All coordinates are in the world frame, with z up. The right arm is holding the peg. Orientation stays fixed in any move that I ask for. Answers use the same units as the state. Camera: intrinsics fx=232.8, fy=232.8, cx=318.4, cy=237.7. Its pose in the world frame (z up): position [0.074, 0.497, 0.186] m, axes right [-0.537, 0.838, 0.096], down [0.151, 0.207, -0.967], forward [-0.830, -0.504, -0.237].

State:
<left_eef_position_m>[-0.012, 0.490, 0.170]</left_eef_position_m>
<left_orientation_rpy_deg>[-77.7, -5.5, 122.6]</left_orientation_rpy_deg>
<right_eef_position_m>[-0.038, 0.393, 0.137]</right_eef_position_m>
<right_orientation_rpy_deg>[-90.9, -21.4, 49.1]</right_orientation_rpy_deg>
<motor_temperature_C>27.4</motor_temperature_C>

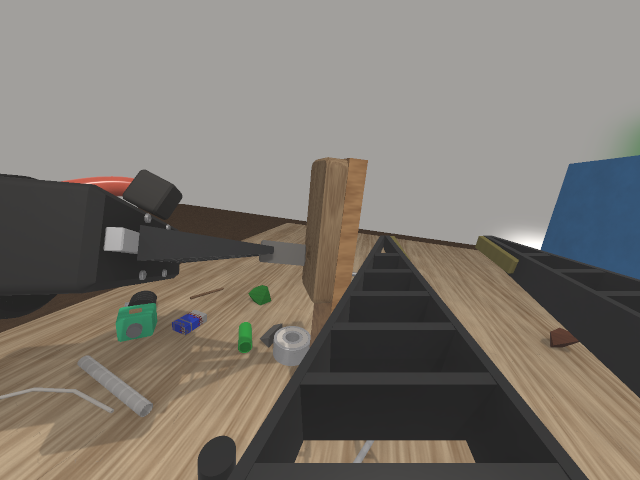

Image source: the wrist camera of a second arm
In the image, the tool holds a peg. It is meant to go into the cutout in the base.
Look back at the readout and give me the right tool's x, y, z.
[-0.038, 0.393, 0.137]
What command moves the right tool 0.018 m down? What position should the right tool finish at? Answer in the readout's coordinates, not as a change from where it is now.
[-0.038, 0.393, 0.119]
